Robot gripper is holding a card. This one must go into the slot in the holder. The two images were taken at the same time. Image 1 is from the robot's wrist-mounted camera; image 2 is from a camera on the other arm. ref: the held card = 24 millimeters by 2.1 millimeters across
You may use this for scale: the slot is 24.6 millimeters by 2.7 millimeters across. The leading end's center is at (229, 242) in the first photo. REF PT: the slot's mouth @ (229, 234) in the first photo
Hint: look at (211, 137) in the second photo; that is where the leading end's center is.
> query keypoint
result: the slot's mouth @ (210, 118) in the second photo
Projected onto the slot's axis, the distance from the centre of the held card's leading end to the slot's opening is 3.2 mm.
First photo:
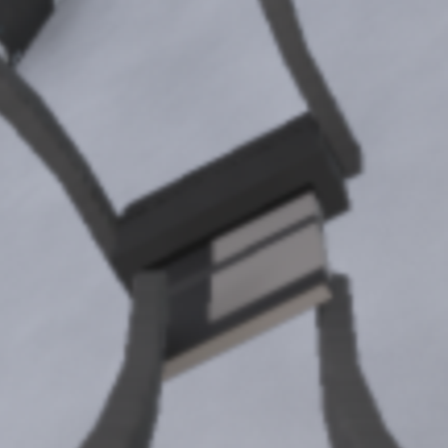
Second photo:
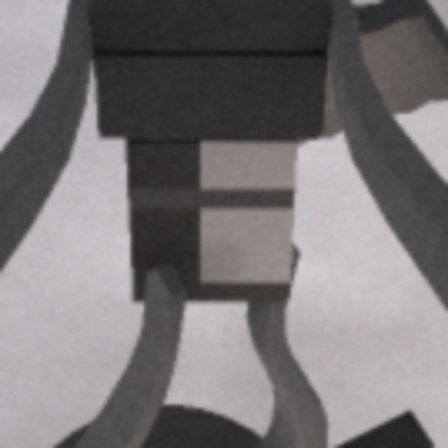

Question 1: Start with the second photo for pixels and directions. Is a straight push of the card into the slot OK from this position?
Yes. It's lined up and straight, so push it straight in.
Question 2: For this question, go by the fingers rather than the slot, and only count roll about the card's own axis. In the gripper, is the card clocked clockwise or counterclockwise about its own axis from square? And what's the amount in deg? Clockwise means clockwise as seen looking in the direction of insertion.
29 degrees counterclockwise
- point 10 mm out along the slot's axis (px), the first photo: (228, 261)
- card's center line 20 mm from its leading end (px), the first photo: (227, 299)
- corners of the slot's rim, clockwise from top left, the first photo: (138, 269), (311, 181), (321, 199), (149, 287)
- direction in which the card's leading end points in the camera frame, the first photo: [0.00, -0.32, 0.95]
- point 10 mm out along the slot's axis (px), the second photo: (210, 173)
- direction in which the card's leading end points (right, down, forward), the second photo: [0.00, -0.86, -0.51]
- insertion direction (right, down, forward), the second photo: [0.00, -0.86, -0.51]
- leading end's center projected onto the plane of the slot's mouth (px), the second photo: (211, 119)
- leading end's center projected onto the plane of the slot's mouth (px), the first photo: (229, 234)
